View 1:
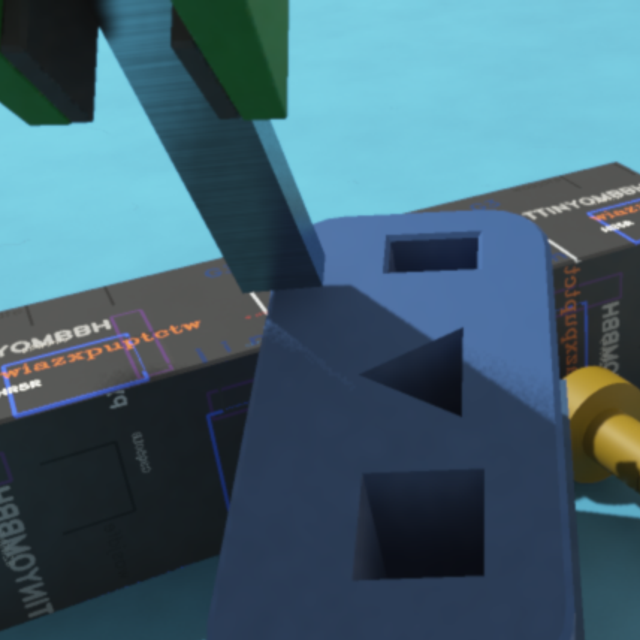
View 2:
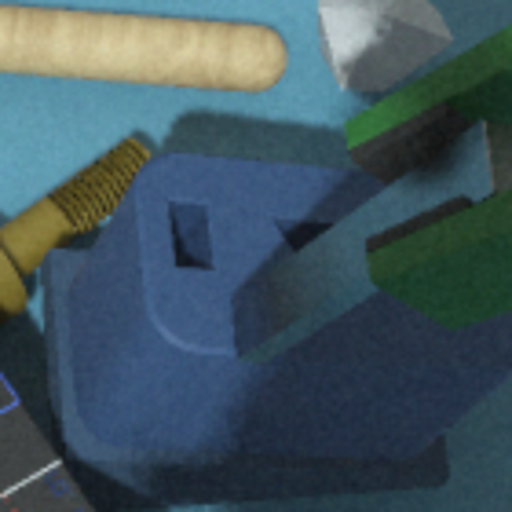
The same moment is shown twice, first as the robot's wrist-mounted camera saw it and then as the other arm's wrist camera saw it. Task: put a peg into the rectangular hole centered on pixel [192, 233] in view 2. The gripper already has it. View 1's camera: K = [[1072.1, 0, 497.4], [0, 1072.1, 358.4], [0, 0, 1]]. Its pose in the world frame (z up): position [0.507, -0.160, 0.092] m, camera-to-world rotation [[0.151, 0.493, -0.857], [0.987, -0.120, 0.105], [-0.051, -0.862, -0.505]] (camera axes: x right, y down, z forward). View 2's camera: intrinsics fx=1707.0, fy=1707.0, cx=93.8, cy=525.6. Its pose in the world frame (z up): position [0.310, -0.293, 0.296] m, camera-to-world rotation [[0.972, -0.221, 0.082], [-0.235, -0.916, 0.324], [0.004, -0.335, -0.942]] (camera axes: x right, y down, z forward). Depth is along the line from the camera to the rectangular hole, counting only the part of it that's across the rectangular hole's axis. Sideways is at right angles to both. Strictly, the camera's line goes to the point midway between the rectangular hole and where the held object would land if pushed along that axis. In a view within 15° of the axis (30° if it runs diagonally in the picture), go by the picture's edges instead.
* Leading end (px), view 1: (284, 275)
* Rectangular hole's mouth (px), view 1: (433, 251)
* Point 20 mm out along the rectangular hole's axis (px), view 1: (419, 139)
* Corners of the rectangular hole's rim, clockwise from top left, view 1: (390, 237), (477, 233), (477, 266), (387, 270)
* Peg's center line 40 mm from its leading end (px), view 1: (182, 58)
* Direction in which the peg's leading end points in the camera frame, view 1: [0.11, 0.53, 0.84]
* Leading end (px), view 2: (246, 332)
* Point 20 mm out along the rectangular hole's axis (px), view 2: (233, 174)
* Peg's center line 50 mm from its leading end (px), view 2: (426, 210)
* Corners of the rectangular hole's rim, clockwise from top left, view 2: (170, 199), (207, 202), (214, 267), (177, 264)
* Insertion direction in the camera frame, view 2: [-0.30, 0.34, 0.89]
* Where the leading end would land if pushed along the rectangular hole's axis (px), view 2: (240, 339)
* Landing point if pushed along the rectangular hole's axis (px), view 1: (288, 289)

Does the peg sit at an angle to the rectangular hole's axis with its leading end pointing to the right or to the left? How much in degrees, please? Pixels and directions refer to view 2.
Left, 10°

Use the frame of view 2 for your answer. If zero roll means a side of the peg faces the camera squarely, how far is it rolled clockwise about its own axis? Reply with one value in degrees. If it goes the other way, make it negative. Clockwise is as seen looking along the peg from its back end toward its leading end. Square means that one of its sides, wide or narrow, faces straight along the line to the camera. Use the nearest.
36

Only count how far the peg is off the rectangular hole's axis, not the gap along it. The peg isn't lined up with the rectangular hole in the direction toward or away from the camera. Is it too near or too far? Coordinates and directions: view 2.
Too near

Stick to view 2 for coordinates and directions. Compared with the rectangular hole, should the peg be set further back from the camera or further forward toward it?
Further back

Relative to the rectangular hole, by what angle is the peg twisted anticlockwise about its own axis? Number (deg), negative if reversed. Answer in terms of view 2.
0
